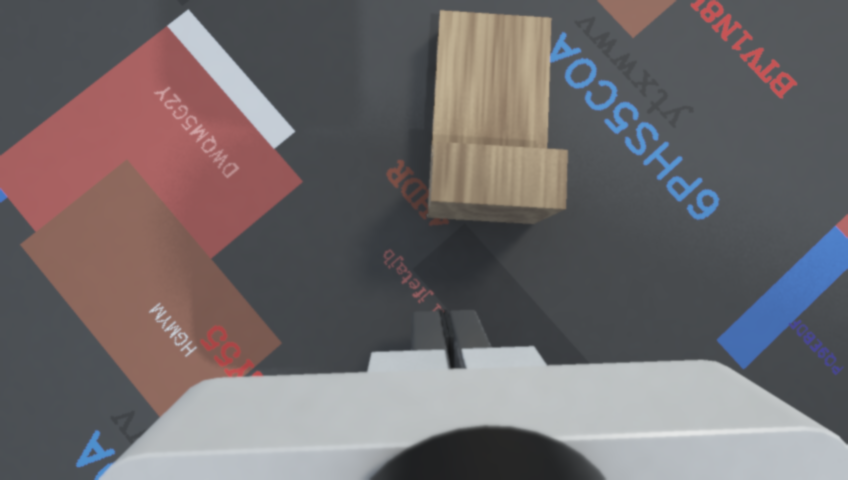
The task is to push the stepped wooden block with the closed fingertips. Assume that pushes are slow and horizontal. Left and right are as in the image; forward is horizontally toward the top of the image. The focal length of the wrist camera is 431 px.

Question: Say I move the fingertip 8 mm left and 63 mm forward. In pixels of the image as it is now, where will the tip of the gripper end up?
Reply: (423, 175)

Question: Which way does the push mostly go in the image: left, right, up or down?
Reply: up

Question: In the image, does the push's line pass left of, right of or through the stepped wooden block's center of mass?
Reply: Left of it

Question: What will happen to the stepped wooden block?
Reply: It slides, and turns clockwise by about 20° (seen from above).
